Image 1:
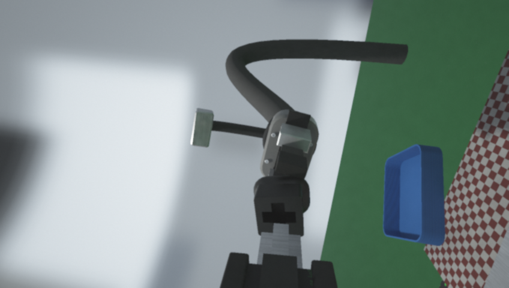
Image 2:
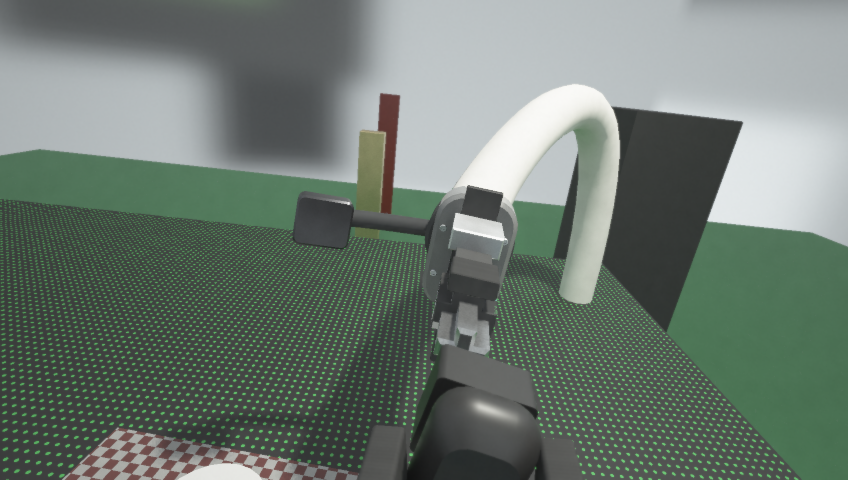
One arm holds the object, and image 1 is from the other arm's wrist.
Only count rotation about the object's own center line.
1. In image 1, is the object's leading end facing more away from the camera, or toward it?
Toward

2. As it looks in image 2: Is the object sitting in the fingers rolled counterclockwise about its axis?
No
